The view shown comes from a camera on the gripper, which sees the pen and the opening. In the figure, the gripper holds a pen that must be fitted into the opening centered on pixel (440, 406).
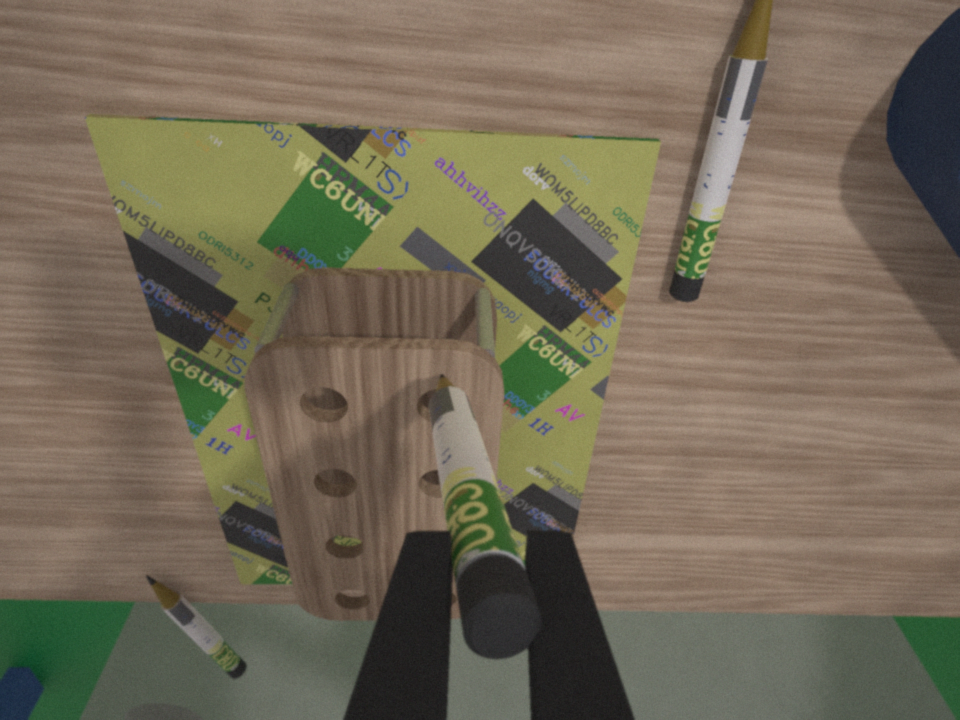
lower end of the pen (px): (442, 375)
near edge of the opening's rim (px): (441, 388)
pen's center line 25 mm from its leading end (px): (450, 409)
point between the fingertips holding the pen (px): (488, 545)
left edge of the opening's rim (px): (416, 406)
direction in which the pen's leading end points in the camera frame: [-0.15, -0.29, 0.95]

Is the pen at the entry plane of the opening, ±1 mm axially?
yes
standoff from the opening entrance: 0.000 m
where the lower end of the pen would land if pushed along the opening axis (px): (442, 374)

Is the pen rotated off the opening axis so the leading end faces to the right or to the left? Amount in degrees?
5° left

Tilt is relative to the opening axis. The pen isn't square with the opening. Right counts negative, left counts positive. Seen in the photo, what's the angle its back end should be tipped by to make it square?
5°

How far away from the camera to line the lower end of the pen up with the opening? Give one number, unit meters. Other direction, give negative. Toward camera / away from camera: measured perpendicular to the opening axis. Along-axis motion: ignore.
0.012

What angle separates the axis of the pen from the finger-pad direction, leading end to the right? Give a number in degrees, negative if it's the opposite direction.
-9

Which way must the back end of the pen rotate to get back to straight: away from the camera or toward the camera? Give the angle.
Away from the camera, 20°

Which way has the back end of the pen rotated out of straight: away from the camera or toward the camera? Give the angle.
Toward the camera, 20°
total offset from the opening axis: 0.012 m
